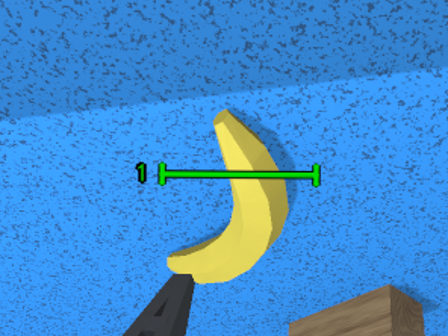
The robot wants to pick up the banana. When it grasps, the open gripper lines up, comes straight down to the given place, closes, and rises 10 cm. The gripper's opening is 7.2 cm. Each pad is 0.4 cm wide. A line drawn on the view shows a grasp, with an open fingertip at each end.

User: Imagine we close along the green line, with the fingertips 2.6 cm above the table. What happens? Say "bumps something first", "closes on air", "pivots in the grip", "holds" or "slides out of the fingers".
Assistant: closes on air
